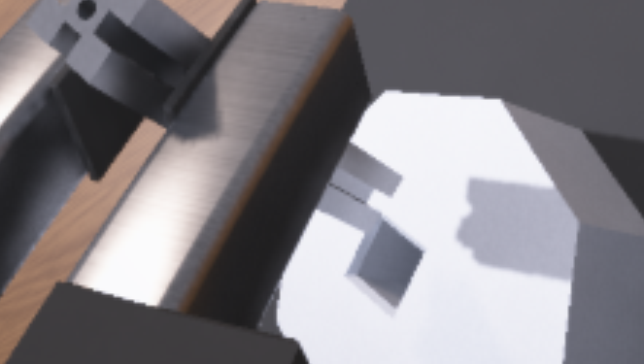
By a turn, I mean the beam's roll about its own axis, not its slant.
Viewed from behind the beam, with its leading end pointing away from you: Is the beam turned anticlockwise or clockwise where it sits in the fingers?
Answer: Clockwise

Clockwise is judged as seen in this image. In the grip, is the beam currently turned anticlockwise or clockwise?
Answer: Clockwise

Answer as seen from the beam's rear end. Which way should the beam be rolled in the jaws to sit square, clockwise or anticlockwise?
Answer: Anticlockwise

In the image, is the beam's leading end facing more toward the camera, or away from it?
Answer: Away
